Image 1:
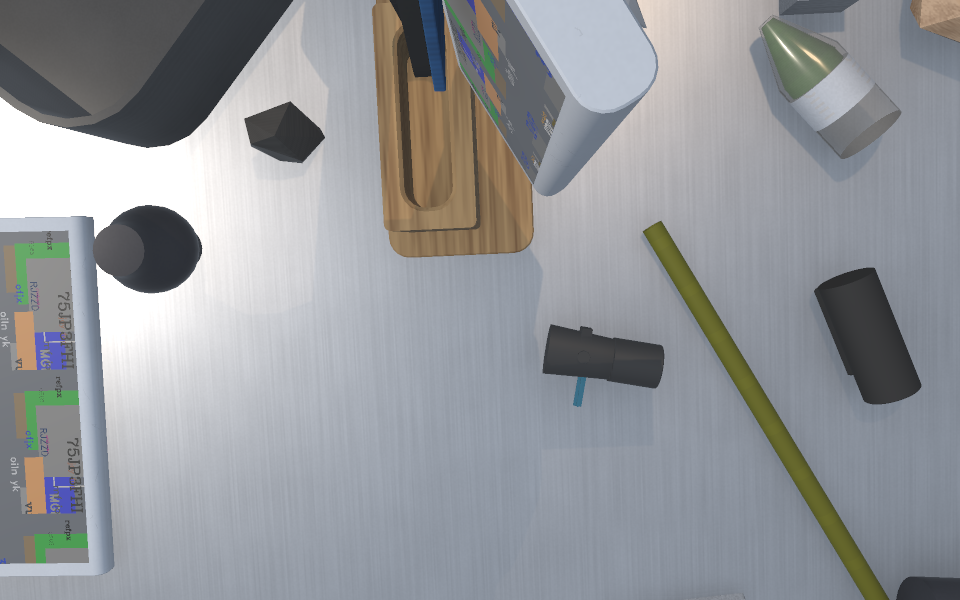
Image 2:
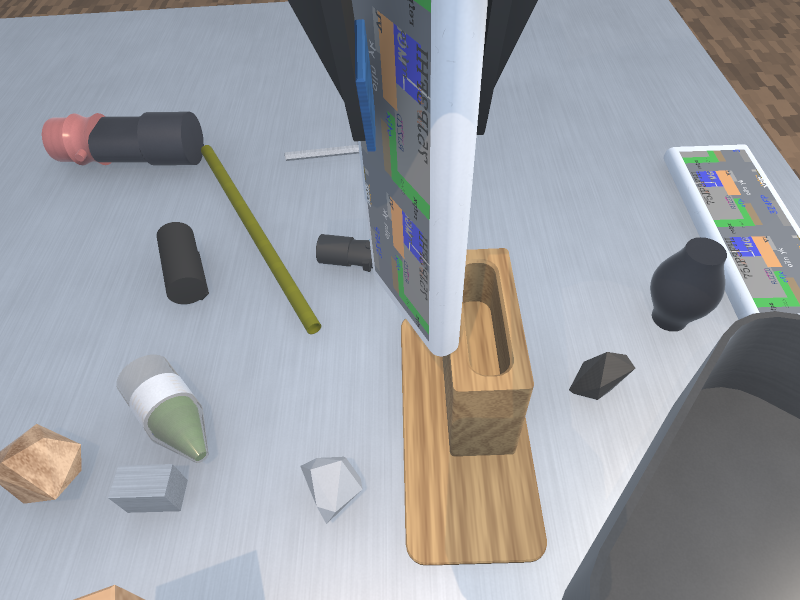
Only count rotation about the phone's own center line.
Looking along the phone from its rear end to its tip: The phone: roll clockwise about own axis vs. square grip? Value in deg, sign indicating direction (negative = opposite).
-30

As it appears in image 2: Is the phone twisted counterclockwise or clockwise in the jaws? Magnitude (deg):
Counterclockwise, 30°
